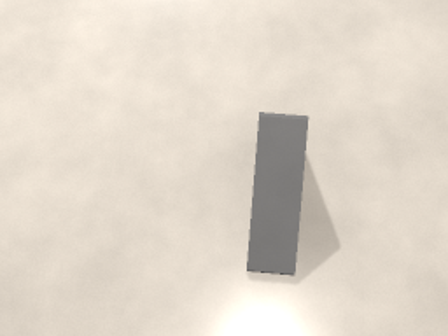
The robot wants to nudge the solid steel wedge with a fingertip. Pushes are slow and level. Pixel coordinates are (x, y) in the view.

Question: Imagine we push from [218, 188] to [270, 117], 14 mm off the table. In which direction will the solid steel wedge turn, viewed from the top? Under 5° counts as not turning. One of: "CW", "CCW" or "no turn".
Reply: CW
